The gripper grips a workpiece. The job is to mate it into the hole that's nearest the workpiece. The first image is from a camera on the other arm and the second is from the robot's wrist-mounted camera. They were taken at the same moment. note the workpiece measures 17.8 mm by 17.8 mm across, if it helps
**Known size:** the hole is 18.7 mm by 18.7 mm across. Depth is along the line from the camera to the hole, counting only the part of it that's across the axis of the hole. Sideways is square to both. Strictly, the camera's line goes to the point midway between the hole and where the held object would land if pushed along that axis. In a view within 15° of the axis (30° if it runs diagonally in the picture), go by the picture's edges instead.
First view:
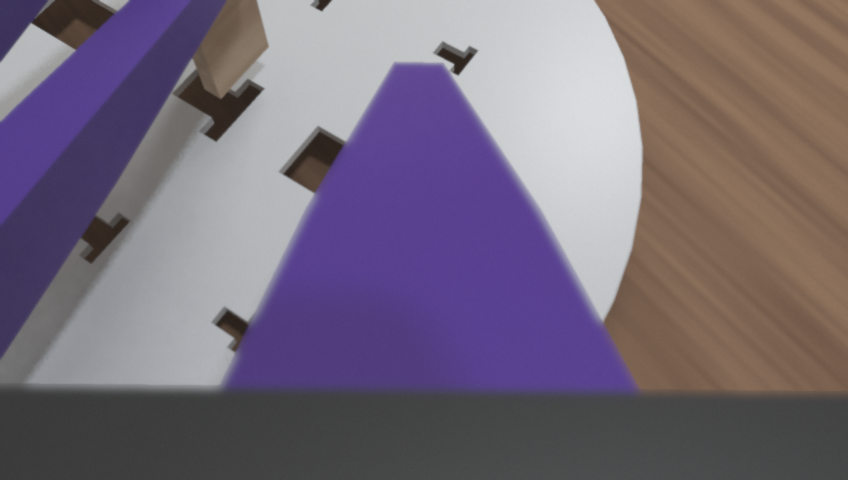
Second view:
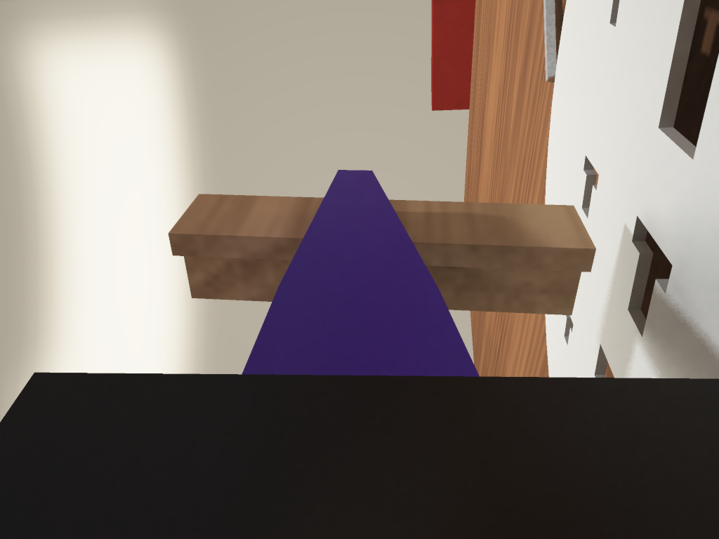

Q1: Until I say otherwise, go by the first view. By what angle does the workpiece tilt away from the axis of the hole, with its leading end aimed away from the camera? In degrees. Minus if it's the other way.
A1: 2.9

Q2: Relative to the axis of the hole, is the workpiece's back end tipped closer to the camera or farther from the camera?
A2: Closer

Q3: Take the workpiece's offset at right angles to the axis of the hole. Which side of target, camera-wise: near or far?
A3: Far.

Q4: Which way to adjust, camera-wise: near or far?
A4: Near.

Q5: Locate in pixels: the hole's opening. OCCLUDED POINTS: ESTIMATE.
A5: (212, 97)

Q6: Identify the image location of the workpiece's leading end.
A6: (215, 54)

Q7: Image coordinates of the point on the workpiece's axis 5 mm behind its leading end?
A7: (211, 41)

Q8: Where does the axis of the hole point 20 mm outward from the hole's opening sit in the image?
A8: (188, 45)

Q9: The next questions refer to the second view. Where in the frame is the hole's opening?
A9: (643, 282)

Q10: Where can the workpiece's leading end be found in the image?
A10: (575, 266)

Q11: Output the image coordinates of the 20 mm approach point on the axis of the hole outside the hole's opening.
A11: (533, 283)

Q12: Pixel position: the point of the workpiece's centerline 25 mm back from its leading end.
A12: (446, 261)

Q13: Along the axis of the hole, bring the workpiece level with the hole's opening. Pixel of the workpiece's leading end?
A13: (635, 265)

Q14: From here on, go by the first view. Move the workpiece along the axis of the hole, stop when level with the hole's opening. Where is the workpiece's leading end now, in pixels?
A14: (227, 83)

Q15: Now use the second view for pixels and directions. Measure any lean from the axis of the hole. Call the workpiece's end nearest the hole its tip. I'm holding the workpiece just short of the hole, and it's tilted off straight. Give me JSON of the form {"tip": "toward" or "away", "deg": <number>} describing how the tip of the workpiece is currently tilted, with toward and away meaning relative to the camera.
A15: {"tip": "away", "deg": 1.8}

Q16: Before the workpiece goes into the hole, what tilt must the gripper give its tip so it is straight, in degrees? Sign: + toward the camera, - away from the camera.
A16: +1.8°
